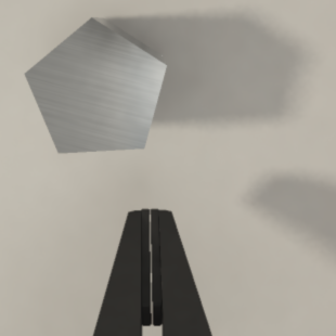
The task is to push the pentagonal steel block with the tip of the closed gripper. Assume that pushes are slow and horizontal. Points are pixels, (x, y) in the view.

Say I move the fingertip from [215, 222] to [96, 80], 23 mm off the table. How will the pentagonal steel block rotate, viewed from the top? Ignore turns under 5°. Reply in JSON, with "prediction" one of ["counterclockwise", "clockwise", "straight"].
{"prediction": "straight"}
